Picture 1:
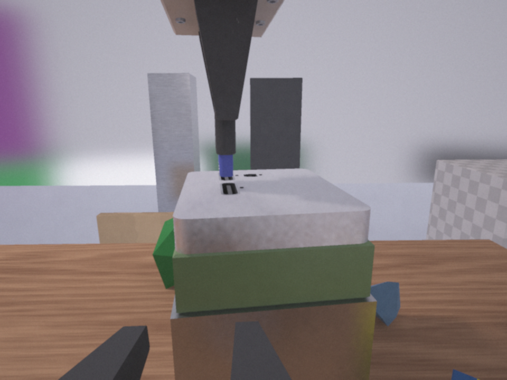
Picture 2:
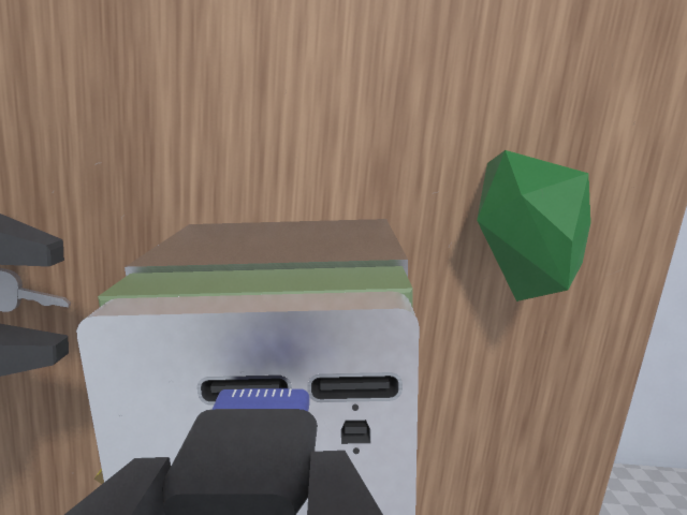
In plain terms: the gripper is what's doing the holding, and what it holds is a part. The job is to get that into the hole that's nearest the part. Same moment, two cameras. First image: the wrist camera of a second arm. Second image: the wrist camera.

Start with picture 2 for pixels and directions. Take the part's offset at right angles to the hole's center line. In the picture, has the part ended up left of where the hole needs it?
No

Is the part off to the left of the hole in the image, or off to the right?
It's off to the right.

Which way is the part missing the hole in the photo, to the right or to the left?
It's missing it to the right.

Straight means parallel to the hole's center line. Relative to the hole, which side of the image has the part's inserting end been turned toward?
Right

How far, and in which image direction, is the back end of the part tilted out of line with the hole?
2° to the left

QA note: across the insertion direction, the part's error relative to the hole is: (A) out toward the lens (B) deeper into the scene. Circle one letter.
A

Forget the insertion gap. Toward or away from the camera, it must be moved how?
Away from the camera

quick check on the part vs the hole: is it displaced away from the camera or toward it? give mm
toward the camera, 4 mm
